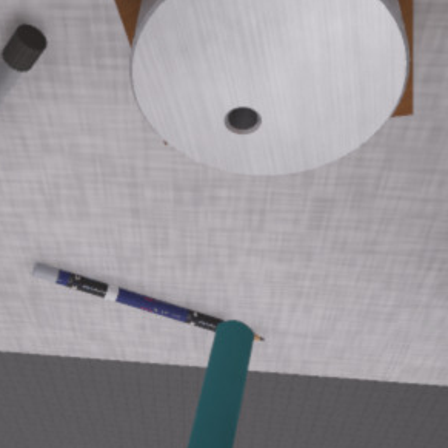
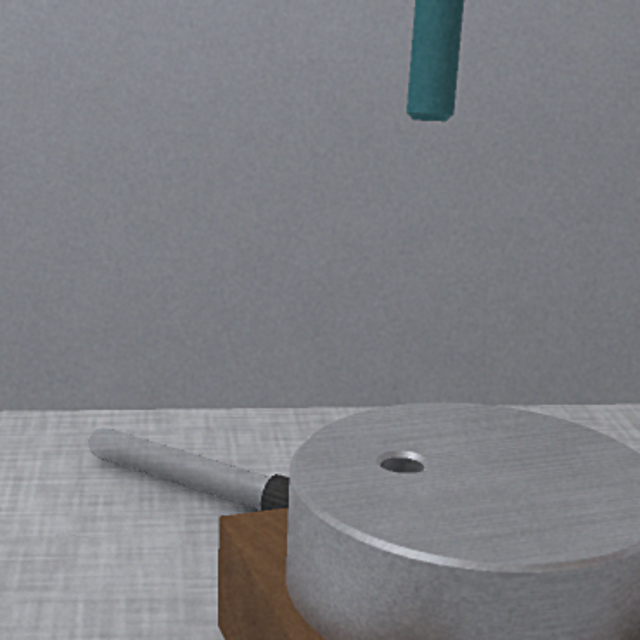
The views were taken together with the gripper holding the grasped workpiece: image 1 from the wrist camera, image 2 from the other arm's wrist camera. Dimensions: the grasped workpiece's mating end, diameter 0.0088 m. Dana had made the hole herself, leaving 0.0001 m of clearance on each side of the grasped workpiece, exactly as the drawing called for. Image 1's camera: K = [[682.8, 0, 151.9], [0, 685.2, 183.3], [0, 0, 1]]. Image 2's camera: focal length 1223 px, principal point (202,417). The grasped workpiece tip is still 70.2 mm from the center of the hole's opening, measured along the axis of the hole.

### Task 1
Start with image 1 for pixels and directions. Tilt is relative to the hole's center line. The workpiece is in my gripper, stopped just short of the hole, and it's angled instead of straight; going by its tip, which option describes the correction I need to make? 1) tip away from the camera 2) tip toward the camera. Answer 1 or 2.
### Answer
2

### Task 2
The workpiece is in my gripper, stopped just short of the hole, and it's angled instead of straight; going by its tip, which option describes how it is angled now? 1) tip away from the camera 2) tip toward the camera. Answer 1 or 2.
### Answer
1

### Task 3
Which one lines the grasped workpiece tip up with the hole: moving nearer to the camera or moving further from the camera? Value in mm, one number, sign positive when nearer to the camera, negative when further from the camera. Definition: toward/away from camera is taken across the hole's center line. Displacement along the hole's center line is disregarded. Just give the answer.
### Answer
-0.1

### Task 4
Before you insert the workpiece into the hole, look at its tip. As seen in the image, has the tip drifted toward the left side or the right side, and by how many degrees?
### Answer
The right side, 9 degrees

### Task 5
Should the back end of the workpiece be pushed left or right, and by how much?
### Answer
Right, 9°
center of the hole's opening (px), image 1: (242,120)
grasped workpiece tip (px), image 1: (236,327)
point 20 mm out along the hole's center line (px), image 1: (241,169)
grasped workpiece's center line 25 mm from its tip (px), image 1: (214,430)
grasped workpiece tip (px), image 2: (429,120)
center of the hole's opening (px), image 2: (402,461)
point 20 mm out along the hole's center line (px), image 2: (409,372)
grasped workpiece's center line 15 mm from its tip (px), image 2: (436,36)
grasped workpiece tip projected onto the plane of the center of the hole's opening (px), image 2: (403,461)
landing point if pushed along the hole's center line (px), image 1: (242,120)
